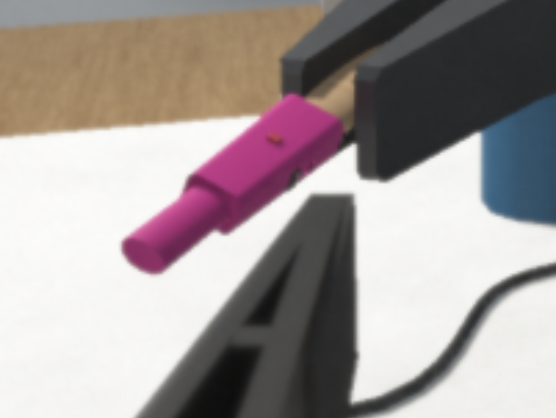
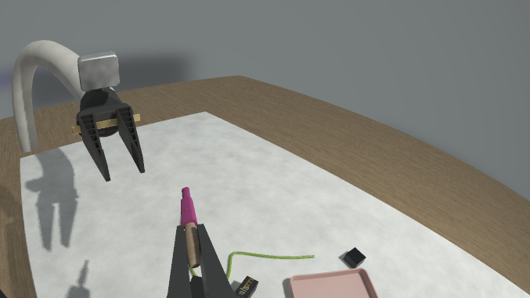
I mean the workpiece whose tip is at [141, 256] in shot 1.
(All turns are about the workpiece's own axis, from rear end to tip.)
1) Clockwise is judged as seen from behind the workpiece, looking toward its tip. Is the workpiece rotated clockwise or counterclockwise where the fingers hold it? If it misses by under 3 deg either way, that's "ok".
Counterclockwise
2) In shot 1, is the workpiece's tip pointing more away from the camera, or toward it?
Toward
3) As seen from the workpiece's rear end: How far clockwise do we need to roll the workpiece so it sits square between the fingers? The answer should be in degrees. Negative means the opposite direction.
+24
